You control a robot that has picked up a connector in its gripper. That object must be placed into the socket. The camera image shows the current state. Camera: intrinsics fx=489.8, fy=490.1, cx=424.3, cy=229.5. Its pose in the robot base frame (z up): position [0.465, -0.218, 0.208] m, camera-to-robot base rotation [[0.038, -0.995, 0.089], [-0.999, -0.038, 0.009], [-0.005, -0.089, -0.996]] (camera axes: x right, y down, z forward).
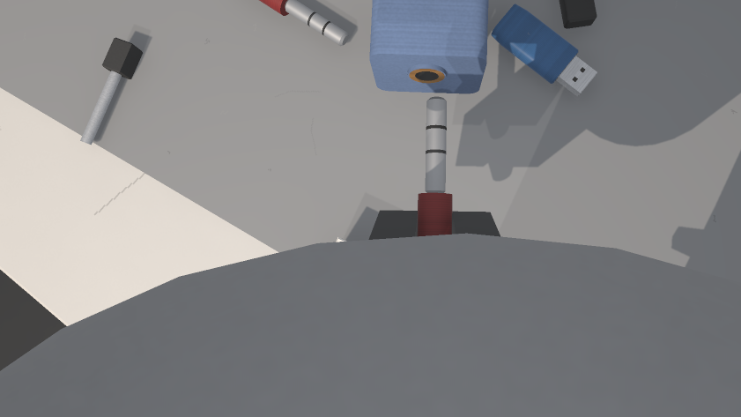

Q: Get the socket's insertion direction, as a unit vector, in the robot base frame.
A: [1.00, 0.00, 0.00]
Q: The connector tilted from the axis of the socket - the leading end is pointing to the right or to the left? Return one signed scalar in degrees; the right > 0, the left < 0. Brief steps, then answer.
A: Leading end at [436, 98]
30 mm back along its center line: [435, 194]
If it were straight, that would be at [433, 193]
The difference has a component of 2.1 px to the right
At about 3.23 px/mm, that's 2.1 / 3.23 = 0.7 mm
Its rear end leans asin(0.7 / 30) = 1° that way, so its leading end points to the left
Final answer: -1
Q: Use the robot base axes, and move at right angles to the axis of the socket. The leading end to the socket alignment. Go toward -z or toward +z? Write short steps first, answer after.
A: Move to the right ≈ -3.2 mm, along [0.00, -1.00, 0.00]
Move further from the camera ≈ -11.9 mm, along [0.00, 0.00, -1.00]
z: -3.2 × 0.0 + -11.9 × -1.0 = 11.9 mm
Final answer: +z
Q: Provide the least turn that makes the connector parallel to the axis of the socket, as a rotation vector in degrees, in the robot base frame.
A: [0, 4, -1]
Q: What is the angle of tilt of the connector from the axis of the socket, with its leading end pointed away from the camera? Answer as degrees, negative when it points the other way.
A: -4
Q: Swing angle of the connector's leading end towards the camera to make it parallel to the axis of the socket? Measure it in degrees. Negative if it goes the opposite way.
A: -4
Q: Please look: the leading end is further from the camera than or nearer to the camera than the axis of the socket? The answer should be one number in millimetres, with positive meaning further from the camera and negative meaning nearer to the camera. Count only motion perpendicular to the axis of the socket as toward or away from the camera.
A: 11.9
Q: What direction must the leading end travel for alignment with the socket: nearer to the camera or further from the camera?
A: Nearer
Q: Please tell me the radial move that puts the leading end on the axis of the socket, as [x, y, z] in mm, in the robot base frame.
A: [0.0, 3.2, 11.9]
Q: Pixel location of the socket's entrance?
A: [426, 76]
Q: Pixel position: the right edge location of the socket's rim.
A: [438, 76]
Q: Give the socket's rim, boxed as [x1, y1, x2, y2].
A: [415, 71, 438, 80]
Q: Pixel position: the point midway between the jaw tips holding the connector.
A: [434, 237]
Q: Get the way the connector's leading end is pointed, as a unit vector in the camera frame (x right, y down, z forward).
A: [0.02, -1.00, 0.02]
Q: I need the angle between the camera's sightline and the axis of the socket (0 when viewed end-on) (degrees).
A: 67 deg
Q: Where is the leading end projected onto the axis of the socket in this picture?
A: [426, 83]
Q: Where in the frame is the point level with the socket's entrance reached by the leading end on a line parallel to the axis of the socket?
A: [437, 91]
